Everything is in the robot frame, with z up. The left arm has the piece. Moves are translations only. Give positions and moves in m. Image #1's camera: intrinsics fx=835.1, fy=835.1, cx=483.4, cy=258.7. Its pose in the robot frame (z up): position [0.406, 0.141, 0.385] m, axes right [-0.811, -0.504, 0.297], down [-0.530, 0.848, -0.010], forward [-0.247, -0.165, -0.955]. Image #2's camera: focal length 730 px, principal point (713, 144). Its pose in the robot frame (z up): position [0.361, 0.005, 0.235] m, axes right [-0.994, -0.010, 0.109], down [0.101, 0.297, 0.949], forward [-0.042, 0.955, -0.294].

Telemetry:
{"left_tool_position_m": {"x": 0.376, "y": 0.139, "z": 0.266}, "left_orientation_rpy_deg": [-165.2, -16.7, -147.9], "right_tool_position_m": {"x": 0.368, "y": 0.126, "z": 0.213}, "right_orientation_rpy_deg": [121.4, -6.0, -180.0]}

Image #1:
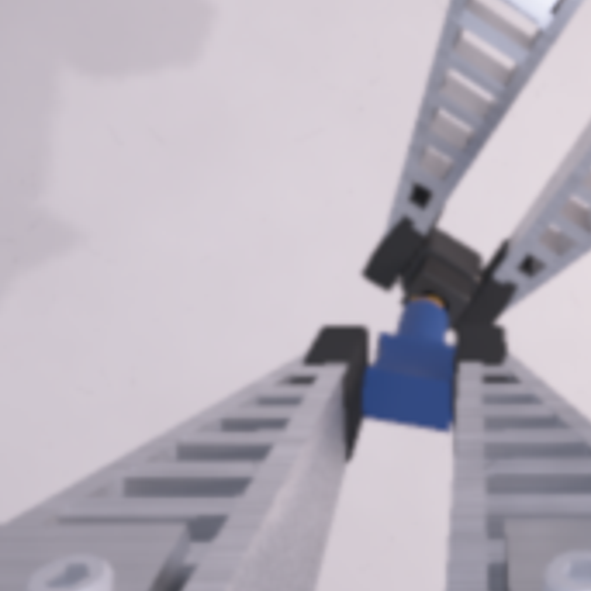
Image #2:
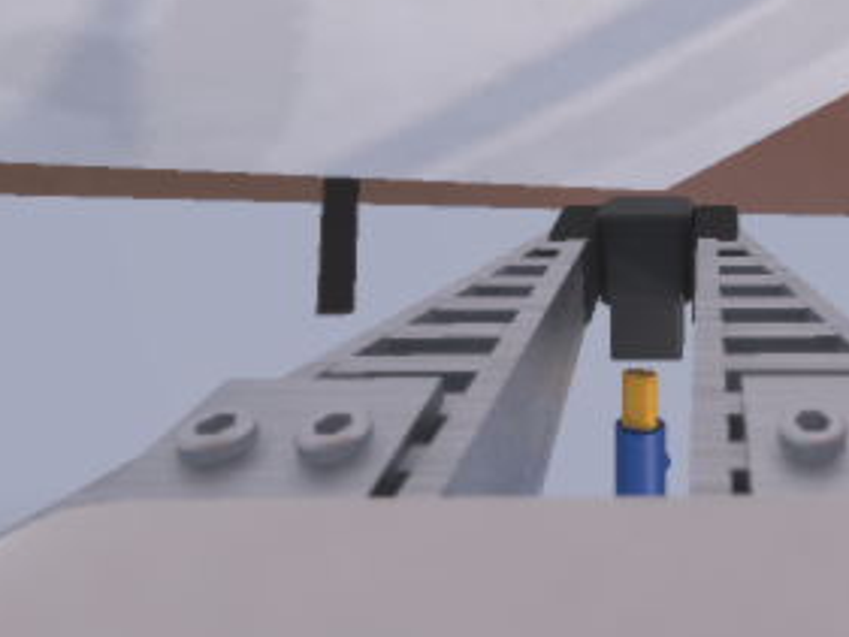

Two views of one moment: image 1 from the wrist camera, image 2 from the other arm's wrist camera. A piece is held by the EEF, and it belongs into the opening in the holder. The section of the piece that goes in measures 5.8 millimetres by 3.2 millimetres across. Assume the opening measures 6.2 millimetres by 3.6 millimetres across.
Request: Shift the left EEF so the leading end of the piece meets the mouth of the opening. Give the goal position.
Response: {"x": 0.374, "y": 0.138, "z": 0.263}
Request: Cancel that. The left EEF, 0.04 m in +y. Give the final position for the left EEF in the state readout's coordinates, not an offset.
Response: {"x": 0.376, "y": 0.179, "z": 0.266}
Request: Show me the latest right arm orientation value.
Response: [121.4, -6.0, -180.0]
